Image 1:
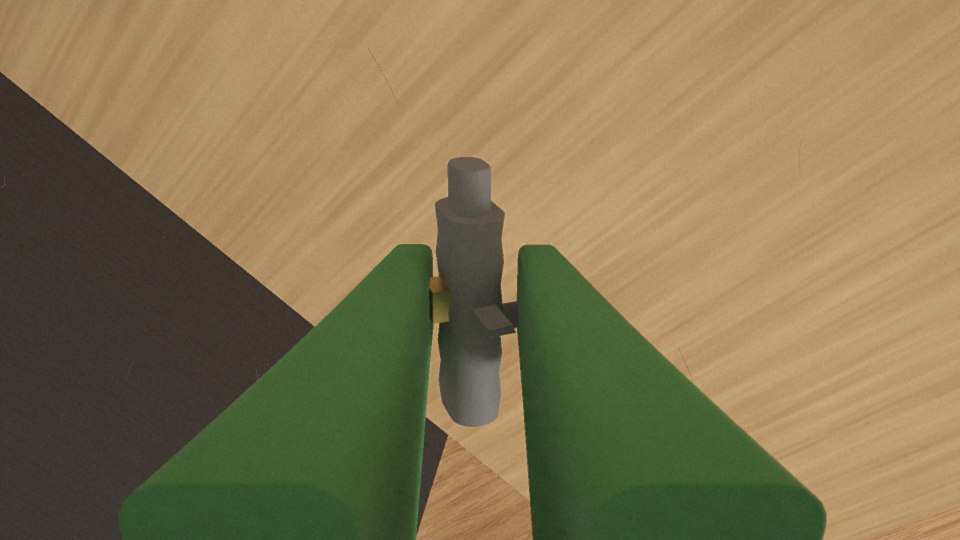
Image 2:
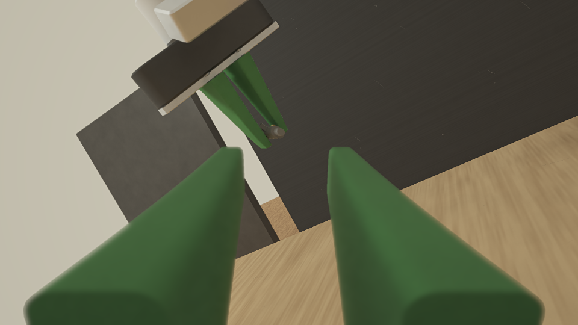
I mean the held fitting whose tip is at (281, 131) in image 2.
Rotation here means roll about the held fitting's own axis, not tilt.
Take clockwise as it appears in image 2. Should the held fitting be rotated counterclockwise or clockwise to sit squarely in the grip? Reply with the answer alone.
Clockwise
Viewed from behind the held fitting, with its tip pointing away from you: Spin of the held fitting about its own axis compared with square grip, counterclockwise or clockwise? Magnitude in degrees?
21° clockwise
